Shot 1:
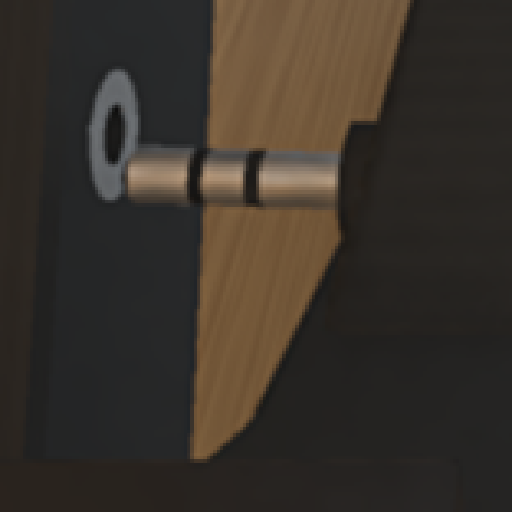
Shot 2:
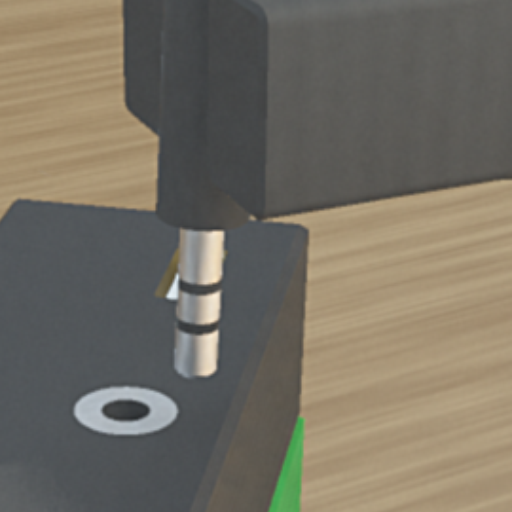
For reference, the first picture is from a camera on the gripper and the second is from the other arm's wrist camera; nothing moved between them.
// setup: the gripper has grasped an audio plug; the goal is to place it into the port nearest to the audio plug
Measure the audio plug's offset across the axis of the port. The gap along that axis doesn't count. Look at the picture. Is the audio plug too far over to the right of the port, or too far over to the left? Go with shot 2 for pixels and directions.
right
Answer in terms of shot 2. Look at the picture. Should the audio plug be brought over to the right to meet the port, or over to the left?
left
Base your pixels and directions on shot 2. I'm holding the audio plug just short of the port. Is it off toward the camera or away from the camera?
It's off away from the camera.
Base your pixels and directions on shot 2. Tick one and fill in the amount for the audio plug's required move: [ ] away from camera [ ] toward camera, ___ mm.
Toward camera, 1.3 mm
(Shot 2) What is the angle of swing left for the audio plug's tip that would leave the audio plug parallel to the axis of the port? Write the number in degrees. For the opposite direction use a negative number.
-1
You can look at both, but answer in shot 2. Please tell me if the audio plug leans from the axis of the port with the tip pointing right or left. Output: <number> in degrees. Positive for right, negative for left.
-1
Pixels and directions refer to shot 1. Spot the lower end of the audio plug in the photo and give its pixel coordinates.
[129, 174]
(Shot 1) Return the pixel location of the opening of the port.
[114, 134]
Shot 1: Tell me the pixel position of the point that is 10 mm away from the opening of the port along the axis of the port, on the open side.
[264, 136]
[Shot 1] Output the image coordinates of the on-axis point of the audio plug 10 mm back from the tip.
[287, 179]
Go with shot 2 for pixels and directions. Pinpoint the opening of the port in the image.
[125, 410]
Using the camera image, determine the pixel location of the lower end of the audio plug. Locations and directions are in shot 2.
[194, 372]
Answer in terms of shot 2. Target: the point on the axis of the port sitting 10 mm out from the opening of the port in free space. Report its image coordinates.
[126, 301]
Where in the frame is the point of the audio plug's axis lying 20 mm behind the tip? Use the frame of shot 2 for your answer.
[206, 142]
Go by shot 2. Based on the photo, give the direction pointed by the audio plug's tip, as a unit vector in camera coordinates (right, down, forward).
[-0.05, 0.88, 0.48]
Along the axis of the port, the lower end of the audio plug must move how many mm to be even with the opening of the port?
3.0 mm
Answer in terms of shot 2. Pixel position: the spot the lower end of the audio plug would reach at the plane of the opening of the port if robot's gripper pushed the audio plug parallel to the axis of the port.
[194, 404]
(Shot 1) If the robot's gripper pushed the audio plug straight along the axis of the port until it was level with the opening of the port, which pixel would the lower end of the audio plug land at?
[81, 173]
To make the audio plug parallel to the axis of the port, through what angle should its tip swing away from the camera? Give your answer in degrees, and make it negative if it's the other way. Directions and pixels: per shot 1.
-1
